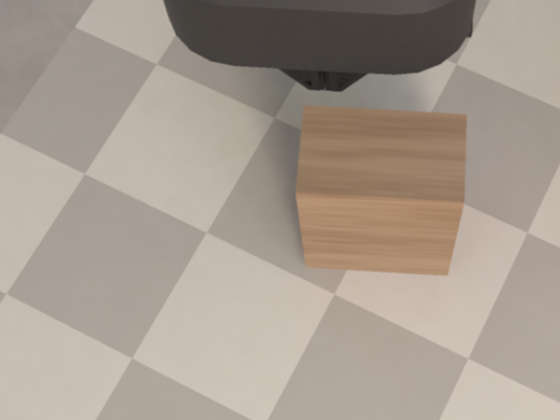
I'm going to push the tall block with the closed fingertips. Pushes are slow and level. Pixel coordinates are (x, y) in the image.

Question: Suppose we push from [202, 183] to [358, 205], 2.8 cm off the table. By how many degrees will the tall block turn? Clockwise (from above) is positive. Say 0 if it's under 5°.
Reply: 0
